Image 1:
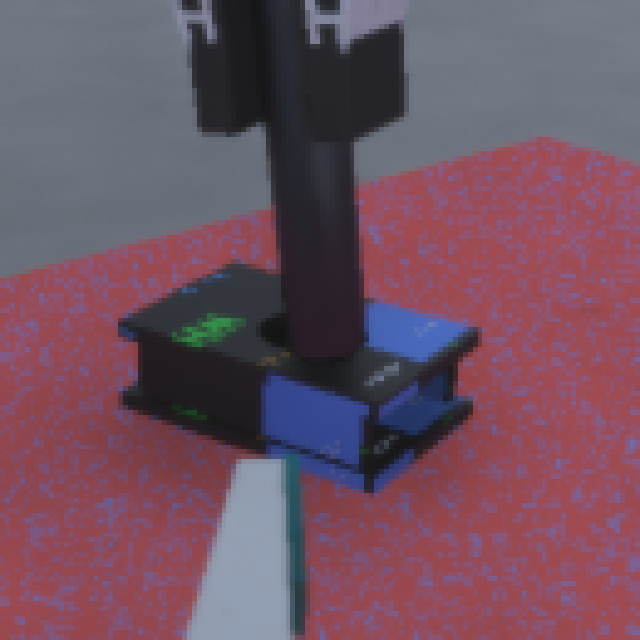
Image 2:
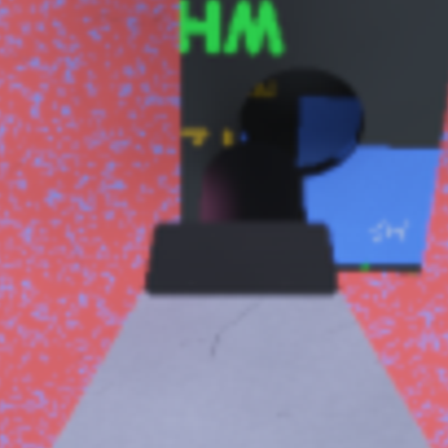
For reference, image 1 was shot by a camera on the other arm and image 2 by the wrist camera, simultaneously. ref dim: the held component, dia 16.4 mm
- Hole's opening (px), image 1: [305, 330]
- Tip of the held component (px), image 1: [328, 351]
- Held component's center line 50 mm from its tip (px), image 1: [305, 102]
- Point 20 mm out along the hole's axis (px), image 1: [308, 240]
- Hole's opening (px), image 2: [301, 125]
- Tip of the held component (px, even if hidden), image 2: [252, 182]
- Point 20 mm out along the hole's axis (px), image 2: [309, 194]
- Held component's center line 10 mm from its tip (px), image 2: [252, 210]
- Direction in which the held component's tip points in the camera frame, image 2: [0.00, -0.48, 0.88]
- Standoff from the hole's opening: 0.9 mm
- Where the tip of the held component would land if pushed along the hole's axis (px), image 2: [252, 179]
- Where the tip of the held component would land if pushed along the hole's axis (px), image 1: [328, 355]
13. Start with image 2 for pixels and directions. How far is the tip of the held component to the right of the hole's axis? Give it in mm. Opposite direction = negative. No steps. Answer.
-8.5
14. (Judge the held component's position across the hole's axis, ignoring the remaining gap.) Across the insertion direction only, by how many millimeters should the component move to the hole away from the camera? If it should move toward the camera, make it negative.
-9.4 mm
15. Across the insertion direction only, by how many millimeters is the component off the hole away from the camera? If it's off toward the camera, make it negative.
+9.4 mm
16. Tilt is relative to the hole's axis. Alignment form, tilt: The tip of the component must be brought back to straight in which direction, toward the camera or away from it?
The tip must be brought back 8° toward the camera.
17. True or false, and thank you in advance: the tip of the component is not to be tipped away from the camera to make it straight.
True
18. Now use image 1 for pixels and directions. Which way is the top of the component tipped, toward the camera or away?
away
